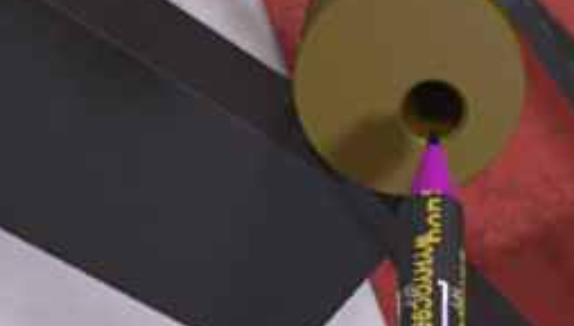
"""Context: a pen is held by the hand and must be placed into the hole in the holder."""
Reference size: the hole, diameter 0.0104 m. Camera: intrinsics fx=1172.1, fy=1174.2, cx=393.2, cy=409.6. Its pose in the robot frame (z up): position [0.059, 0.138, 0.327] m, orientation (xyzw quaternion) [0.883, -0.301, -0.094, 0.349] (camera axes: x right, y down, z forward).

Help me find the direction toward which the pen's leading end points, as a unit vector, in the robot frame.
[0.24, 0.20, -0.95]

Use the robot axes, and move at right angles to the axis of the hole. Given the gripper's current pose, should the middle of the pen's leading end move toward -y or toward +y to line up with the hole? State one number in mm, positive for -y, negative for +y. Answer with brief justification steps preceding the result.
Move to the right ≈ -0.1 mm, along [0.83, -0.56, 0.06]
Move further from the camera ≈ -0.1 mm, along [-0.56, -0.82, 0.09]
y: -0.1 × -0.56 + -0.1 × -0.82 = 0.1 mm
=> -0.1

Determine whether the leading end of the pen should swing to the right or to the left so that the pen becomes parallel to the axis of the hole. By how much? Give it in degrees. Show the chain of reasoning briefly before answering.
Leading end at (433, 132)
30 mm back along its center line: (430, 283)
If it were straight, that would be at (435, 221)
The difference has a component of 6.9 px to the left
At about 6.93 px/mm, that's 6.9 / 6.93 = 1.0 mm
Its tail end leans asin(1.0 / 30) = 2° that way, so its leading end points to the right
=> Left, 2°

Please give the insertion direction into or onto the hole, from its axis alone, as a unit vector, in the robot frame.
[0.00, -0.11, -0.99]

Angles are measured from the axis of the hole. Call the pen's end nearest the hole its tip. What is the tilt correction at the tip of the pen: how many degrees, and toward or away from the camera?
22° away from the camera

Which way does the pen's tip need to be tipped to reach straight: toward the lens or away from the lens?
Away from the lens, by 22°.
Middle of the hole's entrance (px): (432, 112)
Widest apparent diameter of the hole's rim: 62 px
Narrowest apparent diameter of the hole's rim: 59 px
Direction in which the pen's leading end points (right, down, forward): [0.03, -0.86, 0.50]

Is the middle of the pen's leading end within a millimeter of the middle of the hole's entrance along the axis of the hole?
No
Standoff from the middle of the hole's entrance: 7.4 mm
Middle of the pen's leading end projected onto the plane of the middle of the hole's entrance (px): (432, 113)
